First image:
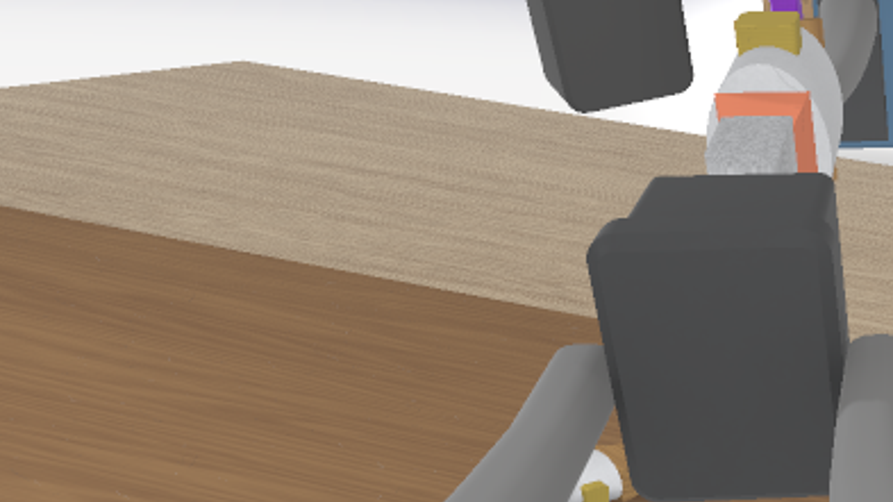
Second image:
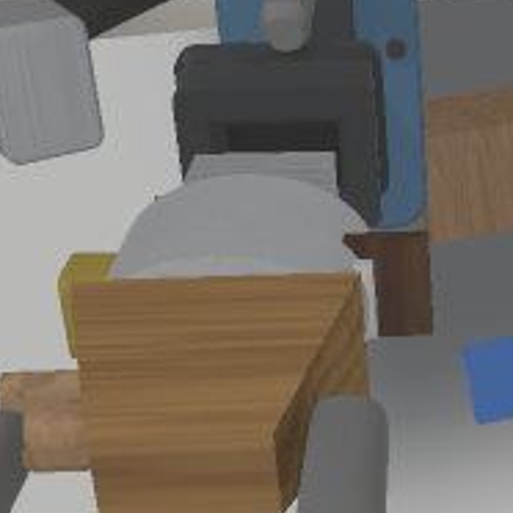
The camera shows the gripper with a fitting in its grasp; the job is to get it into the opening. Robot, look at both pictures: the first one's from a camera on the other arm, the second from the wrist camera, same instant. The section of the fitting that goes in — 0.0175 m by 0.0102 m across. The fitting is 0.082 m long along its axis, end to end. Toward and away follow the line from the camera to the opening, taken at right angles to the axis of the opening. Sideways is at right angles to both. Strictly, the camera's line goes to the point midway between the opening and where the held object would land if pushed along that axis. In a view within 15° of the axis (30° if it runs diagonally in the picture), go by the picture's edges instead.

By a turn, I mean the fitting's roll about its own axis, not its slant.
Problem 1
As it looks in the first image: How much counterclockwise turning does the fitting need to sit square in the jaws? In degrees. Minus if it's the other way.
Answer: 0
